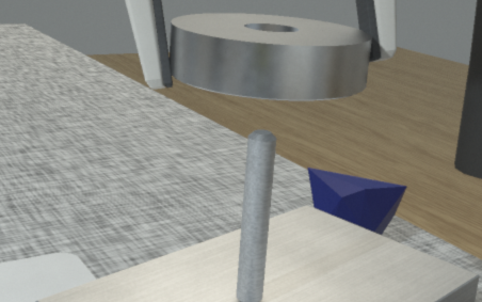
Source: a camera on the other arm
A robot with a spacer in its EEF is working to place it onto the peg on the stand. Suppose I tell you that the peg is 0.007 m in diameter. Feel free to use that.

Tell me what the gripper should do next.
It's lined up and straight, so push it straight on.
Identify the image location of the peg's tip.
[262, 132]
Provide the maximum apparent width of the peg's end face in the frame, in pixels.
18
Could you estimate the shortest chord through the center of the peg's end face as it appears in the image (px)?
5
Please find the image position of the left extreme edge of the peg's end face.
[253, 131]
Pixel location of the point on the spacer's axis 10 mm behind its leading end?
[271, 34]
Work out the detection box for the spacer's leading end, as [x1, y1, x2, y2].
[169, 57, 365, 100]
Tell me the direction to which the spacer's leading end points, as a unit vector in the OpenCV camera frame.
[-0.08, 0.96, 0.29]
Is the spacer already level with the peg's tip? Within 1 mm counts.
no
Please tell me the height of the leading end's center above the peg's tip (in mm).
14
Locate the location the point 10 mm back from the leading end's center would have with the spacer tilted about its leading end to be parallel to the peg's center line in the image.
[271, 34]
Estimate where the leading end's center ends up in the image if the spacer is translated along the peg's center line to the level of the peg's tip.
[263, 133]
